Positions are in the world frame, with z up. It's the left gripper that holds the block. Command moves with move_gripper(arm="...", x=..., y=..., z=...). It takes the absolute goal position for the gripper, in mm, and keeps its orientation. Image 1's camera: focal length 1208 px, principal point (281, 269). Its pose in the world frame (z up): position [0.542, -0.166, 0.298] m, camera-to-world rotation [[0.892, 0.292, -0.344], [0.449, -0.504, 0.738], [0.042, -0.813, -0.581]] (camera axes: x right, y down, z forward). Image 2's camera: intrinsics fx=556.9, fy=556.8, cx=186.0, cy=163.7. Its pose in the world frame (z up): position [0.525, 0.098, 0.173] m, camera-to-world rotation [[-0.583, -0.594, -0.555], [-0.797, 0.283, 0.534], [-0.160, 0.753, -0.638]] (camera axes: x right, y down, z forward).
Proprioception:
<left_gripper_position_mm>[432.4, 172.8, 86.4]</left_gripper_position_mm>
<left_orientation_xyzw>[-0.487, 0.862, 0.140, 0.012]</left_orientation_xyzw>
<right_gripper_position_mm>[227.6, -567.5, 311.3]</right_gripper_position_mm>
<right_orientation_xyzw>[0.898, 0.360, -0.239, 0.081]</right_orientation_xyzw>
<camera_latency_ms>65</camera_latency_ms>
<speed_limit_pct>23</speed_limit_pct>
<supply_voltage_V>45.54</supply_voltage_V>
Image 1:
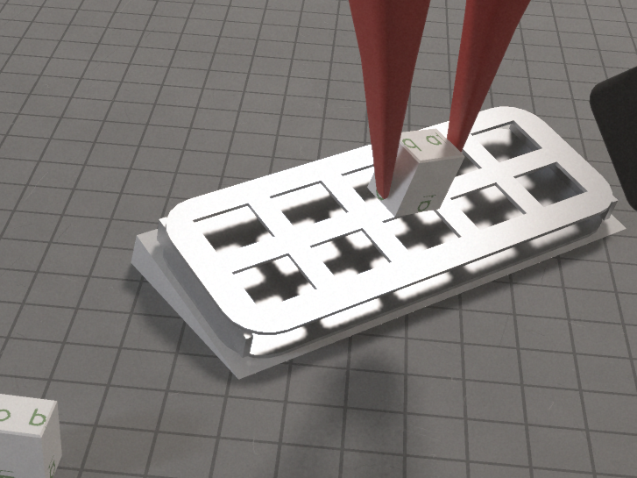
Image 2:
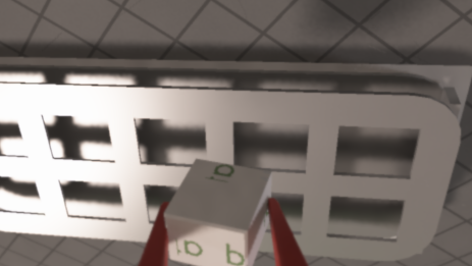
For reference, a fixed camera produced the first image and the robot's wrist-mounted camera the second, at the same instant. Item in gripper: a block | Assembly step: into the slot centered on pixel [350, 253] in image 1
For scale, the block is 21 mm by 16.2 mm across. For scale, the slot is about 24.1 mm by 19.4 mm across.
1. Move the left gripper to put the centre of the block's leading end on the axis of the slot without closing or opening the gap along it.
move_gripper(arm="left", x=420.5, y=170.5, z=88.4)
